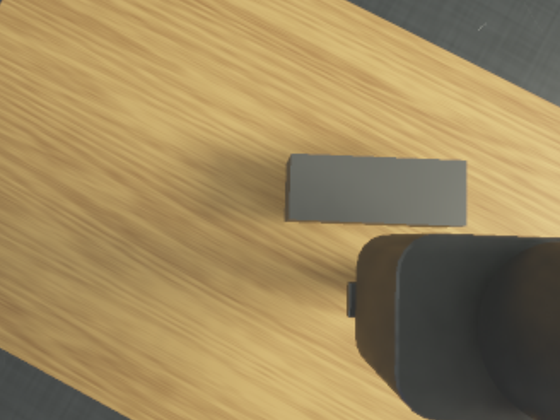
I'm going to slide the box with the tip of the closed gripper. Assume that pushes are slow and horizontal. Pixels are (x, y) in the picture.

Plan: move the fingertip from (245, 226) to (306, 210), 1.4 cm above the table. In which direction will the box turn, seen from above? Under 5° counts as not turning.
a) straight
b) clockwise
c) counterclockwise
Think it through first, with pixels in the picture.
In the picture, it goes mostly right.
The center of mass is at (370, 192).
The push's line passes through the center of mass.
Pushing right, through the center of mass, slides it with almost no turn.
Answer: a
